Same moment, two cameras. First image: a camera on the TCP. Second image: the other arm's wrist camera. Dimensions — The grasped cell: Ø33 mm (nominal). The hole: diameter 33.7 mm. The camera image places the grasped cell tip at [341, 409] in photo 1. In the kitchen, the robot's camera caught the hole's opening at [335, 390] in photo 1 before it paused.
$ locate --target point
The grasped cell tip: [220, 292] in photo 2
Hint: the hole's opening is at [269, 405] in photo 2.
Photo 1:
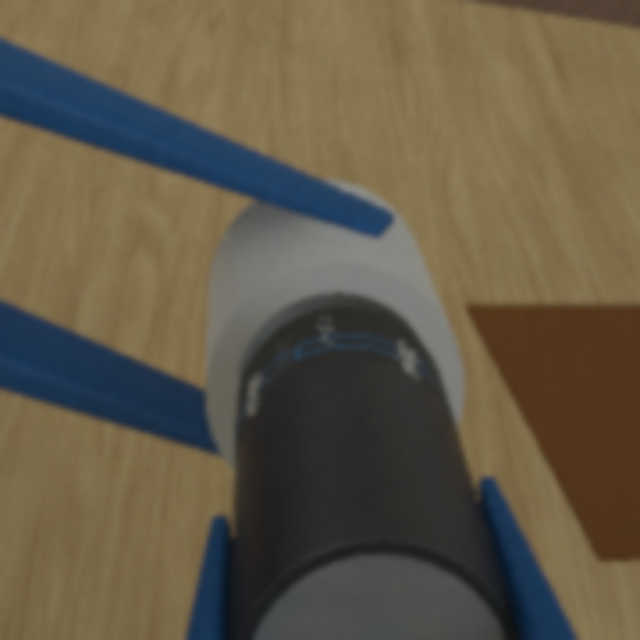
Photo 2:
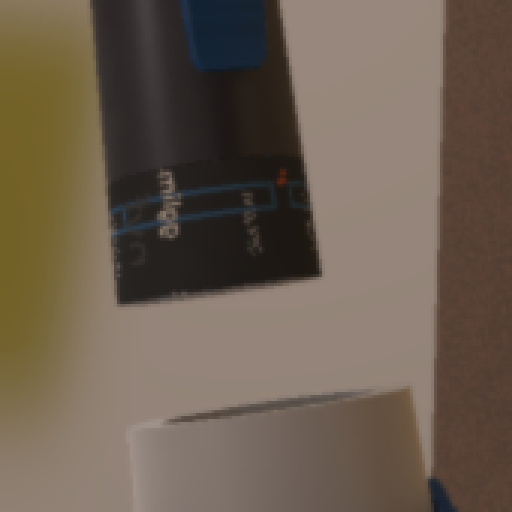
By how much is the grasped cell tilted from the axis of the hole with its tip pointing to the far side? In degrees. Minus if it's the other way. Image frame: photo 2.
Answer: 1.5
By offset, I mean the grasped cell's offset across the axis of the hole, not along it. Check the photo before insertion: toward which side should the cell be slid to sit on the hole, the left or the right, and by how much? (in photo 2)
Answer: The right, 5 mm
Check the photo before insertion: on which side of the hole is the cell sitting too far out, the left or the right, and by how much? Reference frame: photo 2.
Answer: The left, 5 mm
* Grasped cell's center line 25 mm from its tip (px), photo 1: [353, 501]
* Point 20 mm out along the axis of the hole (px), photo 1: [346, 454]
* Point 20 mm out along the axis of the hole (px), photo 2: [251, 270]
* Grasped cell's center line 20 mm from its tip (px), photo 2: [205, 165]
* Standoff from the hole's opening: 17 mm
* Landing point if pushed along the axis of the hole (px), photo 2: [235, 411]
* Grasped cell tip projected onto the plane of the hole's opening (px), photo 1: [332, 358]
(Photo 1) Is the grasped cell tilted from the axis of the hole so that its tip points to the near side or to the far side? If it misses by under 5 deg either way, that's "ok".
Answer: ok
